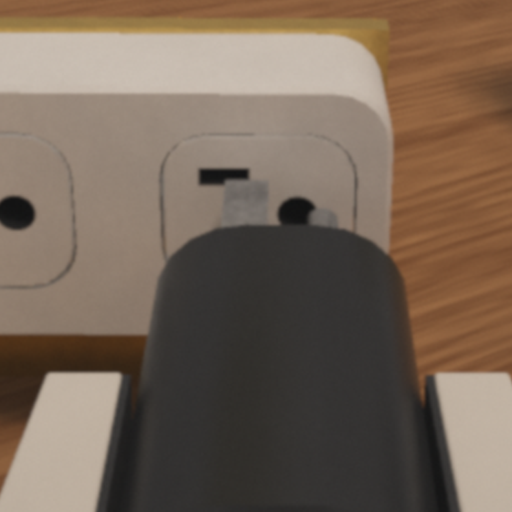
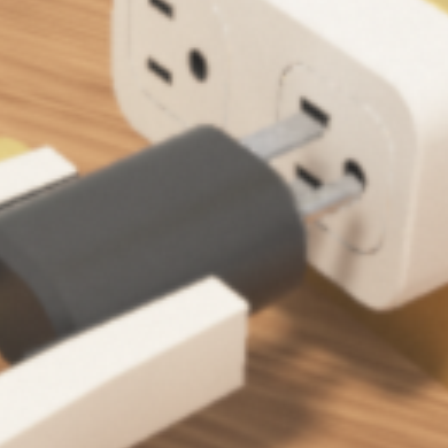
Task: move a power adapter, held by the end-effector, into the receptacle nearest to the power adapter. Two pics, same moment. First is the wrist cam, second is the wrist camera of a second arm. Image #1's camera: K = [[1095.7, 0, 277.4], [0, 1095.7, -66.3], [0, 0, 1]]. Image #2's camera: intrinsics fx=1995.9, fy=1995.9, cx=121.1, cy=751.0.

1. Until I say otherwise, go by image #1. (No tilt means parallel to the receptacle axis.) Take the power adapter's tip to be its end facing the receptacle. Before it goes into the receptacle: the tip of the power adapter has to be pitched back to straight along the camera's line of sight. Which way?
Away from the lens

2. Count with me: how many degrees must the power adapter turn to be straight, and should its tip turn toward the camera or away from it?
3 degrees, away from the camera.

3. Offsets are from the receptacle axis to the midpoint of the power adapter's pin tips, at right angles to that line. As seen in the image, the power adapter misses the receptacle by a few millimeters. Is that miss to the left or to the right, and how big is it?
To the right, 3.6 mm

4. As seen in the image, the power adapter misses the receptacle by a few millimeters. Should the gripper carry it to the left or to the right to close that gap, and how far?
To the left, 3.6 mm

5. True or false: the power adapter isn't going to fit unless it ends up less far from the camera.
False
